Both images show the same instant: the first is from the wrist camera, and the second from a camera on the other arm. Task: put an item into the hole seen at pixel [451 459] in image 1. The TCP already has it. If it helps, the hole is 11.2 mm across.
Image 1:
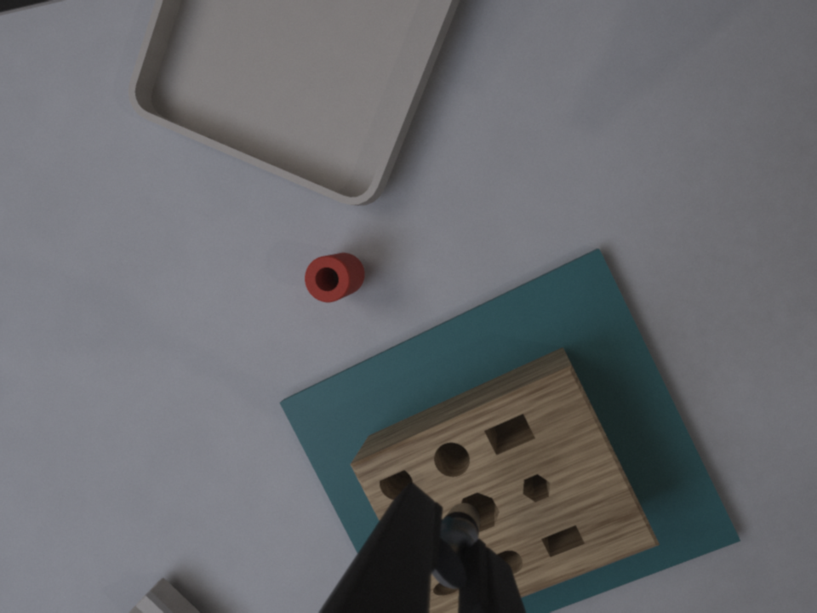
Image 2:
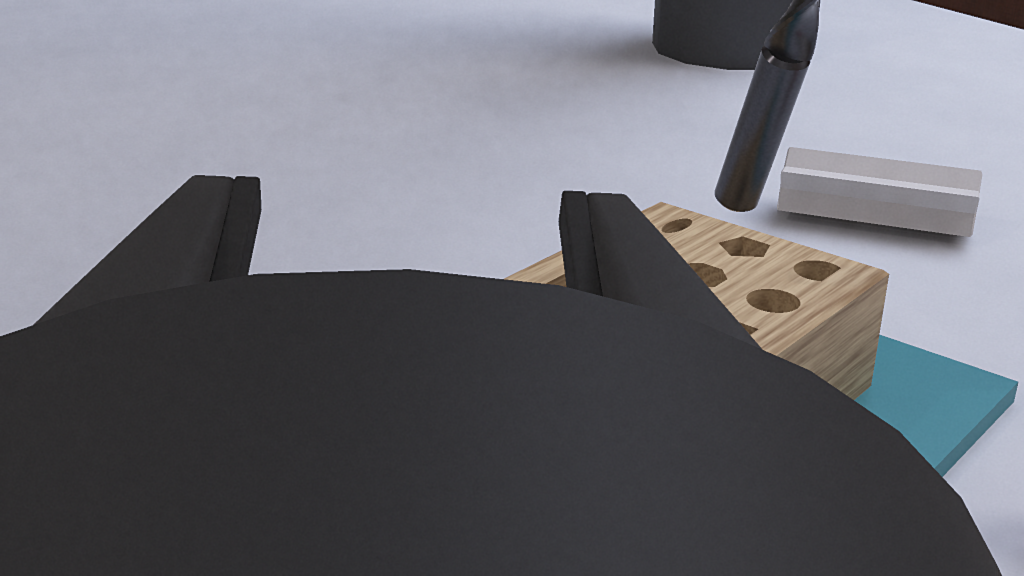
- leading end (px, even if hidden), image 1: x=463, y=520
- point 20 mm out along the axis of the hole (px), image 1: x=446, y=485
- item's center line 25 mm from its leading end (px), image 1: x=460, y=528
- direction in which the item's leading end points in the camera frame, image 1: [0.12, 0.24, 0.96]
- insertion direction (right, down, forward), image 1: [0.14, -0.13, 0.98]
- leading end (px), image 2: x=735, y=199
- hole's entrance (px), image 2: x=773, y=300
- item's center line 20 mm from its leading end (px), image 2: x=761, y=124
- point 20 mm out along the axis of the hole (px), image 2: x=783, y=212
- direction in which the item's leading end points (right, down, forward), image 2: [-0.13, 0.69, 0.71]
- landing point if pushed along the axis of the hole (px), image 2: x=726, y=284
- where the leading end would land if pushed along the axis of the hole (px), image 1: x=467, y=491

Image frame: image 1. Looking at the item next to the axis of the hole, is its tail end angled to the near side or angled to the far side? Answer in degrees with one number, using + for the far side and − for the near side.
-21

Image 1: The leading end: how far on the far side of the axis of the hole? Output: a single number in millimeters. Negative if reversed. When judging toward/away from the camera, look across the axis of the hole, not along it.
9

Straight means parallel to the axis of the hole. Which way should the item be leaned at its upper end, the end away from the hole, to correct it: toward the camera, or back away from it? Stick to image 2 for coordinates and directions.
Back away from it

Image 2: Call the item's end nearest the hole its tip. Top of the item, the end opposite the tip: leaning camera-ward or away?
Camera-ward
